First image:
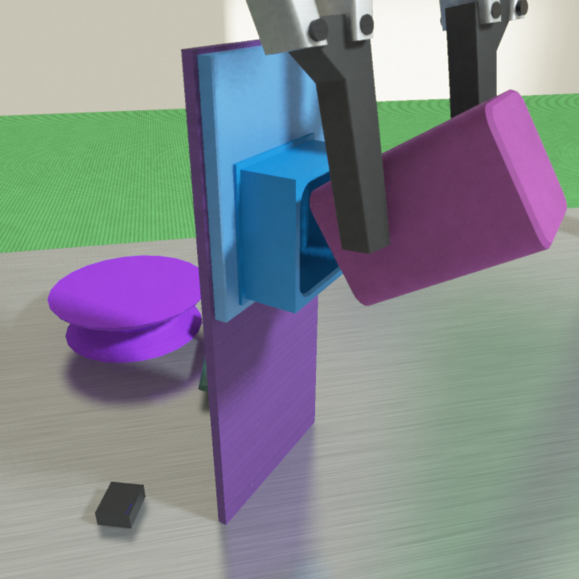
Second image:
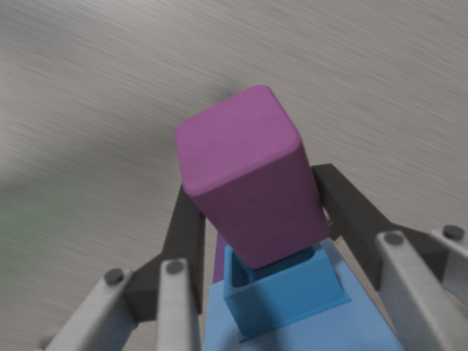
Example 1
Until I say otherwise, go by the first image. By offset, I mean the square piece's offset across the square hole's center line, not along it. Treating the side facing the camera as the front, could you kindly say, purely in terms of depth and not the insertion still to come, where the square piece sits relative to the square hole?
In front of it
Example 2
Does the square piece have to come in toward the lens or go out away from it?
out
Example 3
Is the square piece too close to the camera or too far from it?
Too close
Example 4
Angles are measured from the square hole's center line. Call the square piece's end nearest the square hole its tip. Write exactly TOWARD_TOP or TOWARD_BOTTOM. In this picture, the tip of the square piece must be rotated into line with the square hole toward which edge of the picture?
TOWARD_TOP
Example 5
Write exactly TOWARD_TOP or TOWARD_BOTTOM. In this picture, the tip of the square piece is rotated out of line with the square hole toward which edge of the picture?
TOWARD_BOTTOM
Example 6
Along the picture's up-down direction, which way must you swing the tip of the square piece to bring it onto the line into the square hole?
Upward
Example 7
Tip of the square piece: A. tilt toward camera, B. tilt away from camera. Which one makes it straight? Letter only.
A
